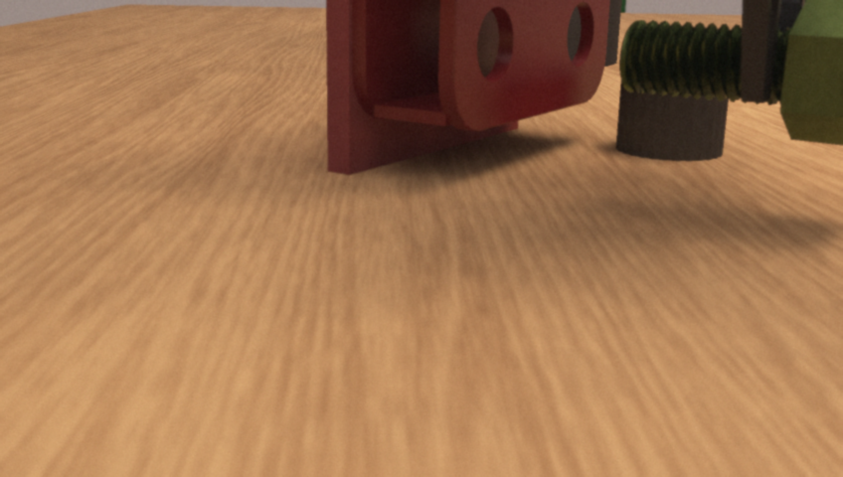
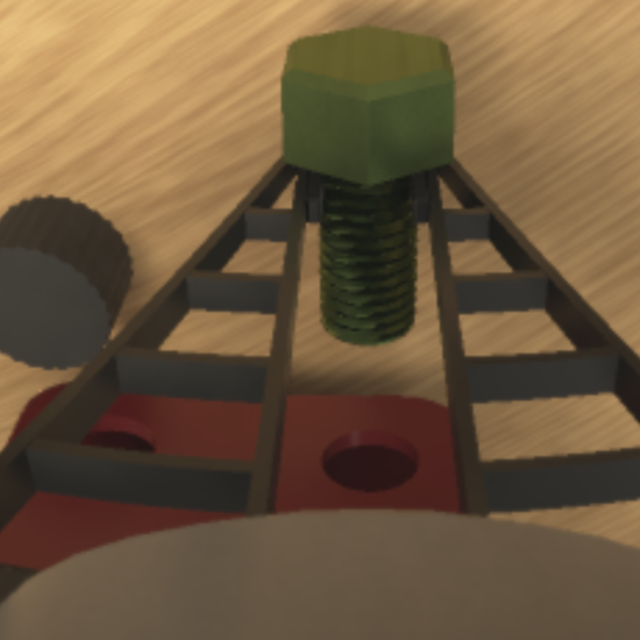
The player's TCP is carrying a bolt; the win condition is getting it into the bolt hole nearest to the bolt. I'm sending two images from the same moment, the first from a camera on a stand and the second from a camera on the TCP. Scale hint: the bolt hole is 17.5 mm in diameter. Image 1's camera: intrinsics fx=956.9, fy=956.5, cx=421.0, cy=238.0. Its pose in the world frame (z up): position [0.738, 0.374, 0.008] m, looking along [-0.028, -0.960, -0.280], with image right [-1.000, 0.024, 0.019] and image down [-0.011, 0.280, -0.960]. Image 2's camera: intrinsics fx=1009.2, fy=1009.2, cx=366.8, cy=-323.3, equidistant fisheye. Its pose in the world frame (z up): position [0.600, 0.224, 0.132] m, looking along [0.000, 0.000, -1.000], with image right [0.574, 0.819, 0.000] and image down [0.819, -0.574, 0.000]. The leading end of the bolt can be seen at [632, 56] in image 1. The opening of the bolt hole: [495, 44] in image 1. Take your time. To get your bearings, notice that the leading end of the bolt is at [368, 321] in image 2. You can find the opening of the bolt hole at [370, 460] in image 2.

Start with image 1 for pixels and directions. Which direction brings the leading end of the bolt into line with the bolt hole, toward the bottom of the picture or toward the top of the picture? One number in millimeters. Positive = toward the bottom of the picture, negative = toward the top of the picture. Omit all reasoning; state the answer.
-0.4
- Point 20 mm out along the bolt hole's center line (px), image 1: [573, 50]
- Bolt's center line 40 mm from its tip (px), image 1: [826, 70]
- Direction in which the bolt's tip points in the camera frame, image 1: [-0.83, -0.17, 0.53]
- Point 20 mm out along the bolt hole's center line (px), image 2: [370, 382]
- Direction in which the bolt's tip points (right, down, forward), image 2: [0.00, 1.00, 0.00]
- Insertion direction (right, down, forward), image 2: [0.00, 1.00, 0.00]
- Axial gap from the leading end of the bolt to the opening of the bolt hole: 33.9 mm
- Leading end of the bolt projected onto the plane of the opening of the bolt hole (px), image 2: [368, 458]
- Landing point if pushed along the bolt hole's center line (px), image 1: [496, 46]

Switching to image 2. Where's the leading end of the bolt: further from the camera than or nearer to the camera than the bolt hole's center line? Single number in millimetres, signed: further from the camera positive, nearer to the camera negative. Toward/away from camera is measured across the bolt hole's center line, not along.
0.4
